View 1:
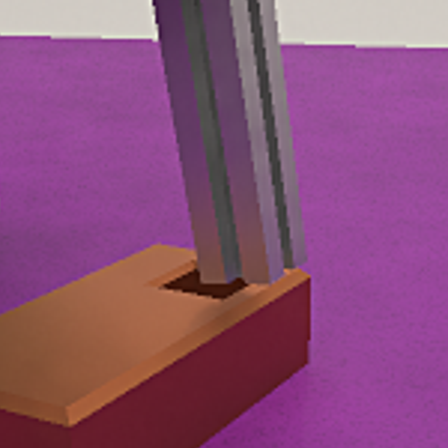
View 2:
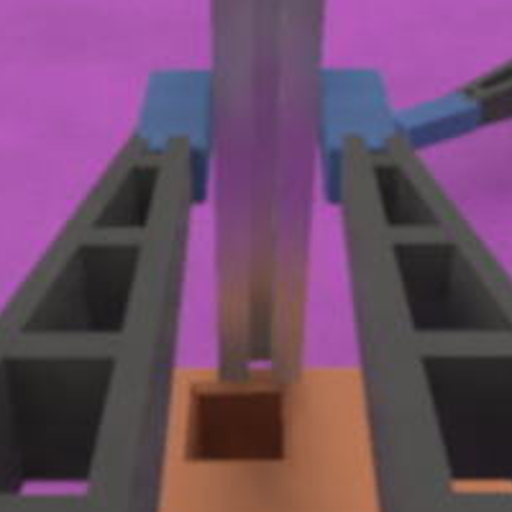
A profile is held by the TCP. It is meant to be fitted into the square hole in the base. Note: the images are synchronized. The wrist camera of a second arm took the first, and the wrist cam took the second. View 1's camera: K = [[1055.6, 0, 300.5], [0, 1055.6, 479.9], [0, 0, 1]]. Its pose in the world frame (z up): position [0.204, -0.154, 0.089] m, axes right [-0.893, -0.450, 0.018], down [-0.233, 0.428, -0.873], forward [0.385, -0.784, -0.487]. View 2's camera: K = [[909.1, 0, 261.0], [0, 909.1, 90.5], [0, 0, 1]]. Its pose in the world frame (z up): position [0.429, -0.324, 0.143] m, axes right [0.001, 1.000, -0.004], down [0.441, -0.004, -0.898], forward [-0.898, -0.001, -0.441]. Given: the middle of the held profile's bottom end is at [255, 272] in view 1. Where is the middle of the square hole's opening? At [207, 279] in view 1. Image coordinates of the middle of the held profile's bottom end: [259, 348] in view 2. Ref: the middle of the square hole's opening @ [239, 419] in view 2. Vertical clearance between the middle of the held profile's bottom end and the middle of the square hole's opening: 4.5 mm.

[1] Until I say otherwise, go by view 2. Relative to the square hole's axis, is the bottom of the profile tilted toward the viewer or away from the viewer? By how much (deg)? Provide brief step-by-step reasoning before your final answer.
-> Bottom at [259, 348]
50 mm back along its center line: [264, 134]
If it were straight, that would be at [258, 108]
The difference has a component of 23.0 px toward the viewer
At about 2.99 px/mm, that's 23.0 / 2.99 = 7.7 mm
Its back end leans asin(7.7 / 50) = 9° that way, so its bottom points away from the viewer
Final answer: away, 9°
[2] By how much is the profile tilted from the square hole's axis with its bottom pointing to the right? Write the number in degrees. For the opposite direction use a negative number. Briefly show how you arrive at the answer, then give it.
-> Bottom at [259, 348]
50 mm back along its center line: [264, 134]
If it were straight, that would be at [258, 108]
The difference has a component of 5.0 px to the right
At about 6.35 px/mm, that's 5.0 / 6.35 = 0.8 mm
Its back end leans asin(0.8 / 50) = 1° that way, so its bottom points to the left
Final answer: -1
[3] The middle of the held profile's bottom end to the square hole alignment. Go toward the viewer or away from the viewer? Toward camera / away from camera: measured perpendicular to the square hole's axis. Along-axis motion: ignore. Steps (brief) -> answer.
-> View 2: bottom at [259, 348], square hole at [239, 419]
View 1: bottom at [255, 272], square hole at [207, 279]
Let g be the gap along the axis, d the offset away from view 2's camera, and s the offset to the right in view 2
s ≈ 3.9 mm
In view 2 it looks 12.3 mm out along the axis: 0.69 g + 0.72 d - 0.01 s = 12.3
In view 1 it looks 1.2 mm out along the axis: 0.95 g - 0.16 d - 0.27 s = 1.2
Solving: g = 4.5 mm, d = 12.8 mm
Final answer: toward
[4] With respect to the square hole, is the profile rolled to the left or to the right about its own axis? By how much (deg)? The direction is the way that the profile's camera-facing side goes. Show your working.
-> Across its bottom, its midline runs from [219, 347] to [300, 348]
Matched to the square hole, that would run from [219, 347] to [300, 348]
So it's rolled about 0°
Final answer: 0°
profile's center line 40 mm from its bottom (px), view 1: [221, 47]
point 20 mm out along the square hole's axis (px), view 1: [204, 177]
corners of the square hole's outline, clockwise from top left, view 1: [152, 283], [194, 262], [260, 274], [221, 296]
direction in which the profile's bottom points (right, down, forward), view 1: [0.13, 0.89, 0.44]
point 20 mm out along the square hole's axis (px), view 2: [237, 329]
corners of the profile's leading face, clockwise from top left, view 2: [220, 316], [298, 317], [301, 382], [217, 381]
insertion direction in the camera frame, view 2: [0.00, 0.90, 0.44]
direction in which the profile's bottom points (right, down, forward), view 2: [-0.01, 0.82, 0.57]
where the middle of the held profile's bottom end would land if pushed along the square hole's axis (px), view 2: [260, 366]
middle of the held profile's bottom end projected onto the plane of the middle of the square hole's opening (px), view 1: [255, 295]
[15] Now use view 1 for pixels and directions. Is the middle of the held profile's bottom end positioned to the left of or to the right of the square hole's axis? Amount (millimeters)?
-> right, 9.3 mm
